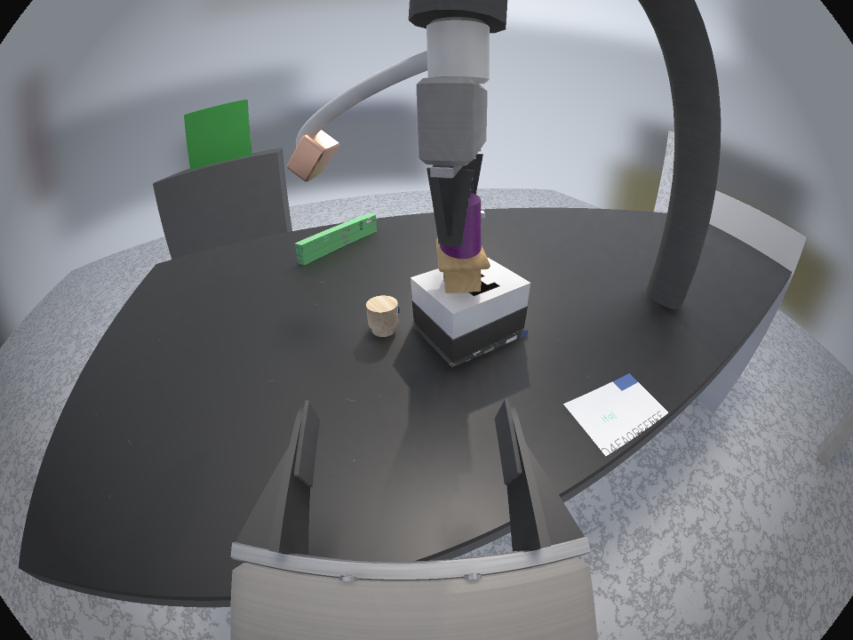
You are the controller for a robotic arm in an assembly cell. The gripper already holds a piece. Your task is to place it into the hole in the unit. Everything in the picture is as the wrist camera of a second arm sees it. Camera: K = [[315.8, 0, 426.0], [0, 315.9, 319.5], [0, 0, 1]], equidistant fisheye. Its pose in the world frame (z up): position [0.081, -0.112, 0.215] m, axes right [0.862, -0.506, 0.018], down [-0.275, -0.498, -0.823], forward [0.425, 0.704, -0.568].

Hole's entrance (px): [476, 283]
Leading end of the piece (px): [461, 284]
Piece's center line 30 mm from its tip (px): [460, 250]
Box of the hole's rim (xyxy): [454, 273, 499, 295]
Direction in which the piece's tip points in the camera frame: [0.08, 0.83, 0.56]
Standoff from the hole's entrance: 1 mm
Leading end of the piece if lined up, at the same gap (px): [477, 282]
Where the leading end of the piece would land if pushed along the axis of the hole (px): [461, 285]
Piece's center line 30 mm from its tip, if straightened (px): [461, 251]
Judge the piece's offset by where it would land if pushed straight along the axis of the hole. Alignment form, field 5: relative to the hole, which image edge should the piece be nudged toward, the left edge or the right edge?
Right edge
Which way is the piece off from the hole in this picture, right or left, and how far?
Left, 13 mm
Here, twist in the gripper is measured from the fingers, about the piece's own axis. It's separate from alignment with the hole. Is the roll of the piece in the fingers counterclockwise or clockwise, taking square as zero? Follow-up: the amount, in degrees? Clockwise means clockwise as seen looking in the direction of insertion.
Counterclockwise, 15°
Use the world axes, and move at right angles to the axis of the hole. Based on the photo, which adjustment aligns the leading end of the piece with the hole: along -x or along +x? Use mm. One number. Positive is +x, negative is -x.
13
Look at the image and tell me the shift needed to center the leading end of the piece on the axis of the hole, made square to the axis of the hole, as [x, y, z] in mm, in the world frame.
[12.9, -4.6, 1.0]
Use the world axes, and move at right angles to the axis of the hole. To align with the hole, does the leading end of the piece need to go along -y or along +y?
-y
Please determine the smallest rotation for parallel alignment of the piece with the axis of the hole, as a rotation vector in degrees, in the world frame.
[3, 0, 0]
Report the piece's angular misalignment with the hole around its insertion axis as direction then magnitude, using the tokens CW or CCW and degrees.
CW 30
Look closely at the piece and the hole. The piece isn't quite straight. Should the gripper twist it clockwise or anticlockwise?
anticlockwise
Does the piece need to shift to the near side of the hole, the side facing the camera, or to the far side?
far
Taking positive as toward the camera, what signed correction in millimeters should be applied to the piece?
-4 mm
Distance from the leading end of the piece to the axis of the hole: 14 mm
